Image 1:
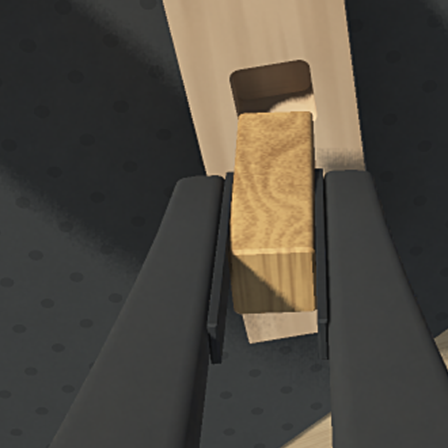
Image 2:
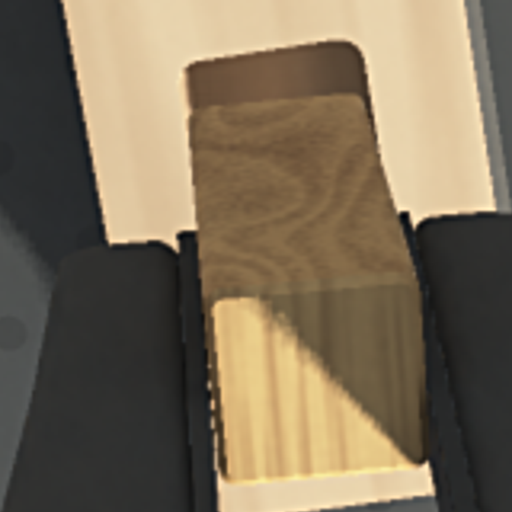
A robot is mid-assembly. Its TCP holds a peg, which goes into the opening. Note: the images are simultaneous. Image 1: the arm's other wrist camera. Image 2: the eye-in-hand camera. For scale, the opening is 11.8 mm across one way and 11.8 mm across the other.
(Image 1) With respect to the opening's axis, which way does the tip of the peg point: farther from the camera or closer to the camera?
Farther

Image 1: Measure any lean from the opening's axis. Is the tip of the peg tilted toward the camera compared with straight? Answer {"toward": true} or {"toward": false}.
{"toward": false}

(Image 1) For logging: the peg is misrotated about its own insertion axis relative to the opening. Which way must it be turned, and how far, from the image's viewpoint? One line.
counterclockwise 5 degrees

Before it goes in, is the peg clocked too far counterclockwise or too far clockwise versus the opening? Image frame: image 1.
clockwise

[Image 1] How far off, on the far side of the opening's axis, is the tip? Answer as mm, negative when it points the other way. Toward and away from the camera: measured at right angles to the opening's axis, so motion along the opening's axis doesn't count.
0

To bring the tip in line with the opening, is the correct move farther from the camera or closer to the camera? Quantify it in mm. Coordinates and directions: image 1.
0 mm

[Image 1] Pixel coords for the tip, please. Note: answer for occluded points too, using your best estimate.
(277, 141)

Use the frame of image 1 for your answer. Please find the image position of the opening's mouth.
(274, 97)

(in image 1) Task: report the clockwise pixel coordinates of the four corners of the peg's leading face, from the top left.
(241, 114), (309, 111), (312, 167), (246, 170)

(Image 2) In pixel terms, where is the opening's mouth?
(282, 141)

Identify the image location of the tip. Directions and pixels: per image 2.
(281, 182)

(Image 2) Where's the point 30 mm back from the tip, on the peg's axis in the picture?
(318, 381)

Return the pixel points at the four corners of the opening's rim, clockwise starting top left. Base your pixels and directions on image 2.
(173, 64), (360, 35), (390, 217), (205, 245)

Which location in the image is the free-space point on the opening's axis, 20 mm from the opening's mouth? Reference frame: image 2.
(268, 227)

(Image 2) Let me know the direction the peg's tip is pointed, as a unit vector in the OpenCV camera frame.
[-0.03, -0.32, 0.95]

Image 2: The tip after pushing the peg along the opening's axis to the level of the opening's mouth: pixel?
(287, 140)

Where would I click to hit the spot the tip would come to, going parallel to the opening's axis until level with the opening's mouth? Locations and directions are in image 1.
(271, 98)
